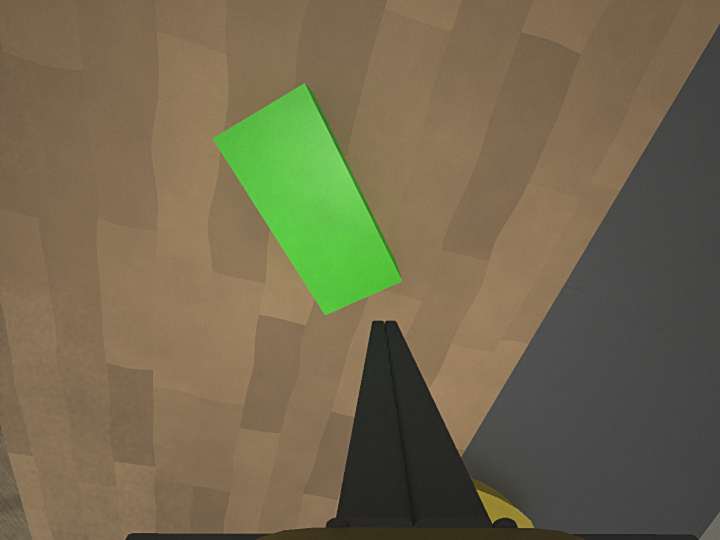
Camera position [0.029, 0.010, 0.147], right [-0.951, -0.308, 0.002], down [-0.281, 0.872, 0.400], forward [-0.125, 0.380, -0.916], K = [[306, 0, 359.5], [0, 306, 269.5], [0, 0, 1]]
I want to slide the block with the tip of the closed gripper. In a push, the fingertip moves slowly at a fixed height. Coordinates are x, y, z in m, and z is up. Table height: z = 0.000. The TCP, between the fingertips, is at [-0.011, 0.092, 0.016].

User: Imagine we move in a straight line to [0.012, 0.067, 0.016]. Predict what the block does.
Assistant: It slides along with almost no turn.

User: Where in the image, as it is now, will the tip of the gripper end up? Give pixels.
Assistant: [356, 275]
